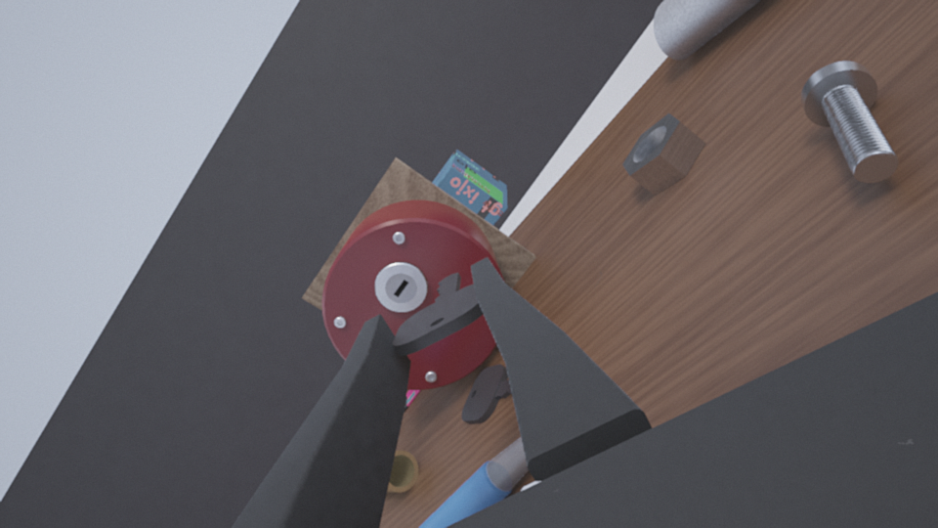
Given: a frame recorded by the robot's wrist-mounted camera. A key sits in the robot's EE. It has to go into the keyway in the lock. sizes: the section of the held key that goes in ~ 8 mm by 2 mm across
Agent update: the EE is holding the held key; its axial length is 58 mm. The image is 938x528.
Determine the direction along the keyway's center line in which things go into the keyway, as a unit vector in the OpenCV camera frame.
[-0.06, -0.30, 0.95]
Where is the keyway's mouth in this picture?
(401, 288)
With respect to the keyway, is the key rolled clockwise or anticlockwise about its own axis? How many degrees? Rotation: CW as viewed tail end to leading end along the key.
clockwise, 26 degrees
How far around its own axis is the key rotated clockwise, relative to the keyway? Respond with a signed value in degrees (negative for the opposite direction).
+26
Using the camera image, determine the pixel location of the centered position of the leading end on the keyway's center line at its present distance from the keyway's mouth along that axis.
(393, 330)
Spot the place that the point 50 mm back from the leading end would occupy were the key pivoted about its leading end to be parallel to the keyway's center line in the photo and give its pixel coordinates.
(454, 341)
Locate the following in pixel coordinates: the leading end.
(450, 278)
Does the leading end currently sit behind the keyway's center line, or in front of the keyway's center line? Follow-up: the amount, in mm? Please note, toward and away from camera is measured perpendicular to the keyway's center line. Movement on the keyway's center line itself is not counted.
in front, 21.3 mm
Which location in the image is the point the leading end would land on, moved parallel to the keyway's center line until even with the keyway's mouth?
(447, 245)
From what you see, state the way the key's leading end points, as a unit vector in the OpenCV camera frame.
[0.01, -0.20, 0.98]
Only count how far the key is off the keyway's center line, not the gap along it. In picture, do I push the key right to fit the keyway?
No
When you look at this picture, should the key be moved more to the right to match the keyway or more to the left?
left
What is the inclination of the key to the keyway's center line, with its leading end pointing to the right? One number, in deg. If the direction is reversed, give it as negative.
+5
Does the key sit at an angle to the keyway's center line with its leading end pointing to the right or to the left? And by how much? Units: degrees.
right, 5 degrees
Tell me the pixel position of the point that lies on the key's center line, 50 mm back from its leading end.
(440, 323)
